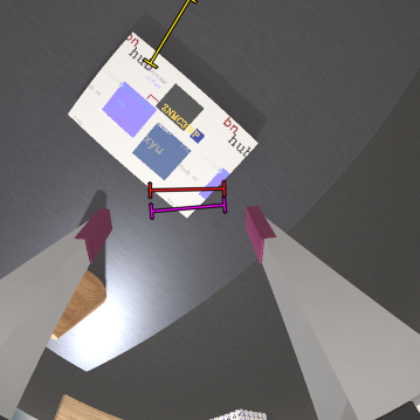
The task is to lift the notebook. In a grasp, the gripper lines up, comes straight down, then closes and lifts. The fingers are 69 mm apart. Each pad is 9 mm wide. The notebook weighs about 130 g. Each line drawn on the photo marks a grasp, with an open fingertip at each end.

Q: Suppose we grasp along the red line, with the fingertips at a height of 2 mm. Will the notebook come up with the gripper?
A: No
